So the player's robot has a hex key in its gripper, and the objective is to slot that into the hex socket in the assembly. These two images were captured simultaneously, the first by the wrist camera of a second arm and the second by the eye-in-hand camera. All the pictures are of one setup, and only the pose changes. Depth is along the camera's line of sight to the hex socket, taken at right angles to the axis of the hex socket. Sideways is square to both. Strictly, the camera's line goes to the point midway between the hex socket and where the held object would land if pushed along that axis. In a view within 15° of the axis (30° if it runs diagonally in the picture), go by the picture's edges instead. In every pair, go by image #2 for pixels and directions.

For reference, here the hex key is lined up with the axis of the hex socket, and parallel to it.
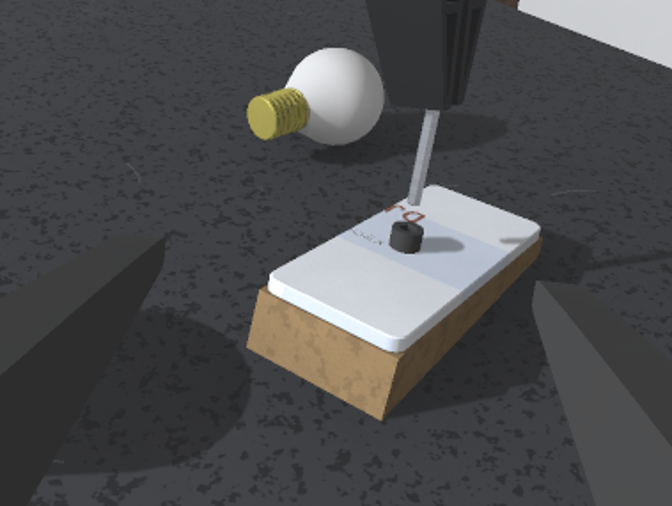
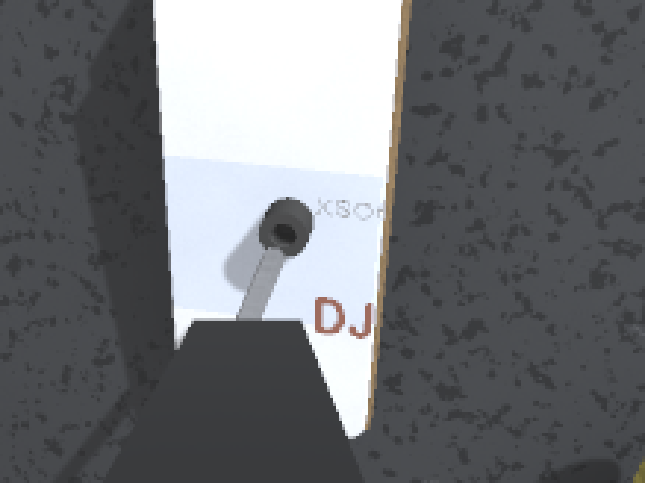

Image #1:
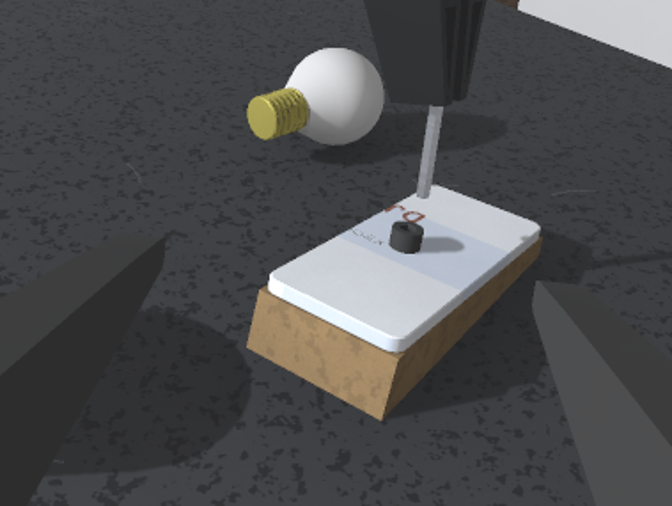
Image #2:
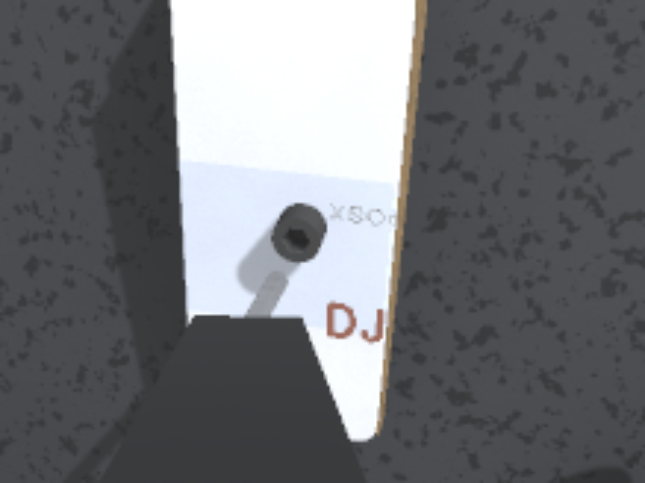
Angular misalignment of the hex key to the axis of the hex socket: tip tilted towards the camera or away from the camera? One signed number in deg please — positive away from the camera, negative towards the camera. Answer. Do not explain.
6.8
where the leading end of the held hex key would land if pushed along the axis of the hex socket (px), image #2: [289, 253]

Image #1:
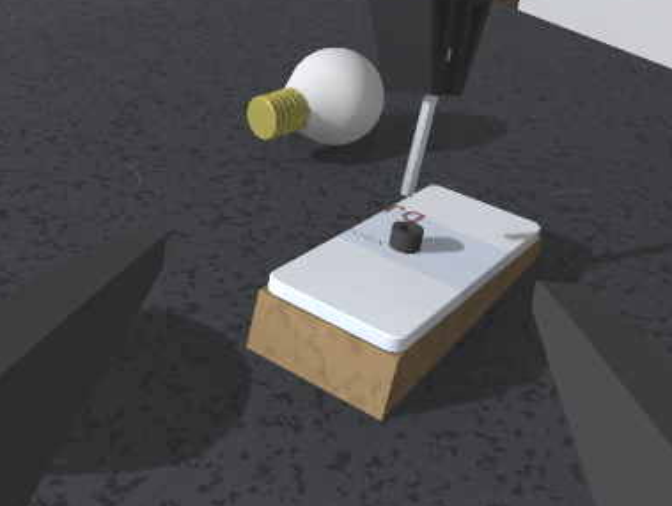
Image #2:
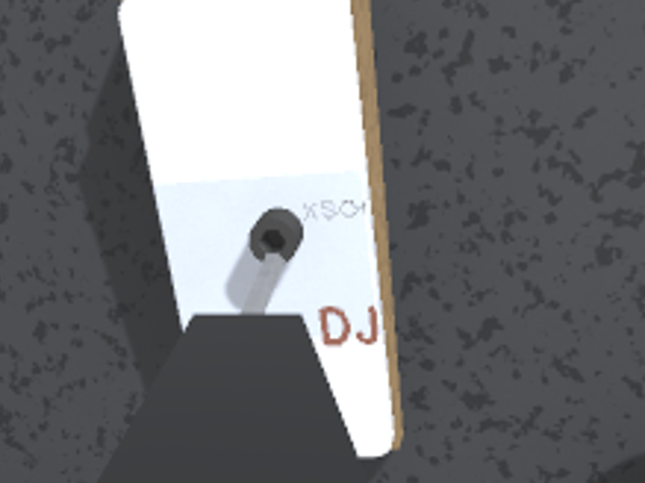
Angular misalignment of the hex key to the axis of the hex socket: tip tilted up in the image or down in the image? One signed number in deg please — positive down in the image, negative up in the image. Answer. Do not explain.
-7.5
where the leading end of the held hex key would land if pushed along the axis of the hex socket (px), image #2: [286, 242]

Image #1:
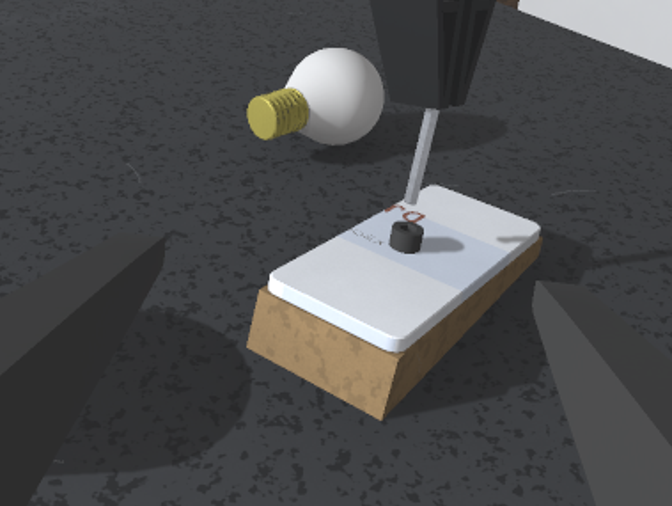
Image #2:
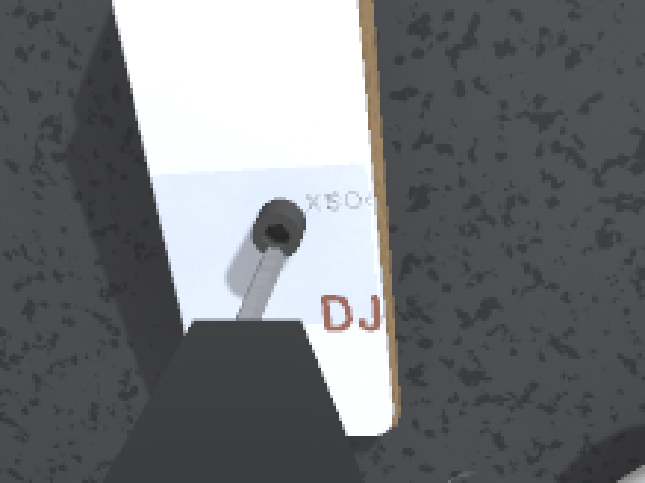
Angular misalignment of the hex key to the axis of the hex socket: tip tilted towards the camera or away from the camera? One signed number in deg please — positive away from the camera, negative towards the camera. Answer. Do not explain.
-1.6
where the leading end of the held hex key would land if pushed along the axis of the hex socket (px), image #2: [282, 236]

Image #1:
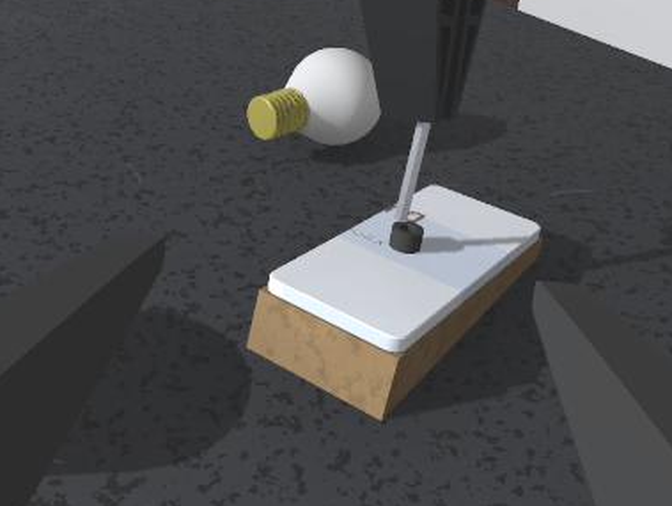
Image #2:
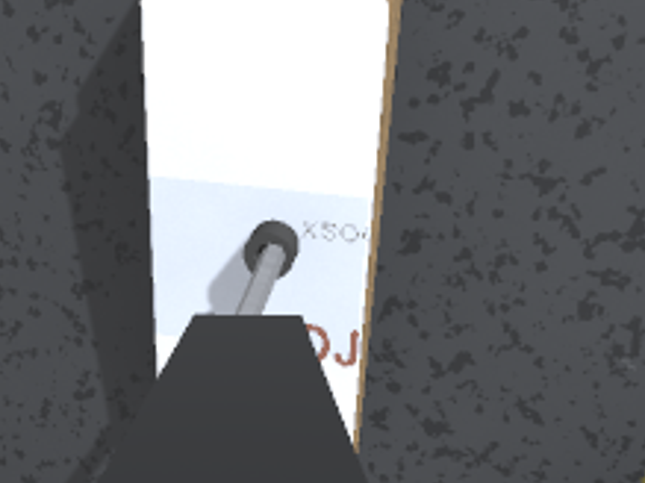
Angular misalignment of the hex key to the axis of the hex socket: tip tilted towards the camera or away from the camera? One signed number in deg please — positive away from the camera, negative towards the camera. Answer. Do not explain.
-4.6
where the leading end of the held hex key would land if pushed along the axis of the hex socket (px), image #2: [278, 245]

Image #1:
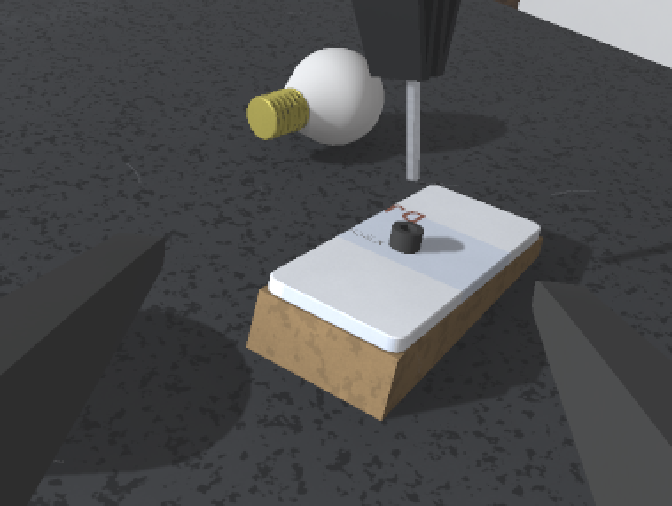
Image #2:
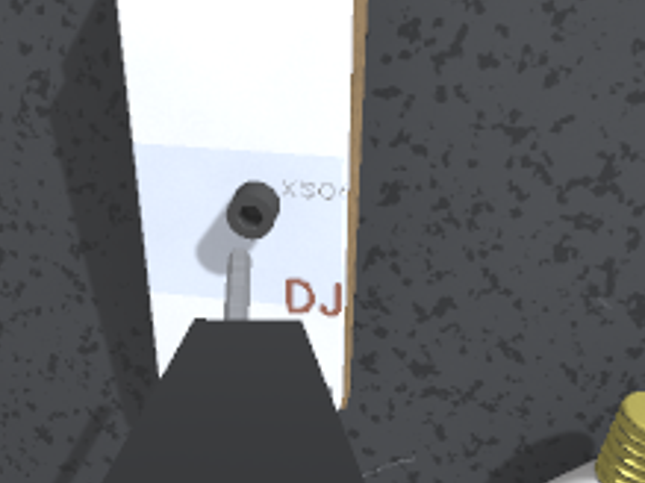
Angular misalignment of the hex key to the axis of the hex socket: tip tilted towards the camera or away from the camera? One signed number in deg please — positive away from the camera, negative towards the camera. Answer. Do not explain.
5.0
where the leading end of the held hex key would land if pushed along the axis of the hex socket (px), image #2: [258, 218]
